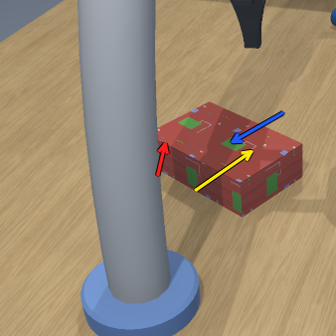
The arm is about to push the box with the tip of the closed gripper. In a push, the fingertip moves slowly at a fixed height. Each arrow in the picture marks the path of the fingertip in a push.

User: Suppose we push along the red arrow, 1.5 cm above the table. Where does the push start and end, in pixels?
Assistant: From (157, 174) to (165, 144)

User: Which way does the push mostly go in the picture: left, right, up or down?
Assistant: up

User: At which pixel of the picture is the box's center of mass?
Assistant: (224, 155)

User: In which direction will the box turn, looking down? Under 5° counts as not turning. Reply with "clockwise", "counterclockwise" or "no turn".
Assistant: clockwise
